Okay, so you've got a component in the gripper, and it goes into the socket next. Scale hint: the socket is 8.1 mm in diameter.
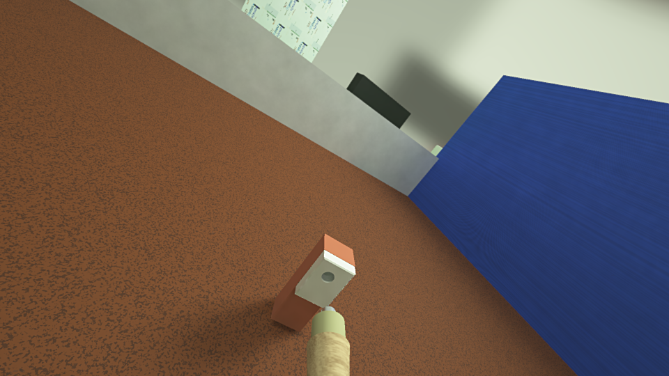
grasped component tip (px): [328, 311]
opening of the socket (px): [327, 277]
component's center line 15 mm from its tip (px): [328, 339]
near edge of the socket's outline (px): [327, 271]
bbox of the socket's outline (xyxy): [321, 271, 334, 282]
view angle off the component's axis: 46°
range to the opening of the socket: 17.0 cm
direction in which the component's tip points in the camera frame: [-0.02, -0.36, 0.93]
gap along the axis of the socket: 32.8 mm
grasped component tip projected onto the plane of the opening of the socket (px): [328, 268]

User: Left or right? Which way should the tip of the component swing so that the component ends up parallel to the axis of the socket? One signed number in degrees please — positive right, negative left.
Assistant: 0

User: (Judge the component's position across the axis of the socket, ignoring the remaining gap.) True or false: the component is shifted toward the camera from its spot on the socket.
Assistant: True
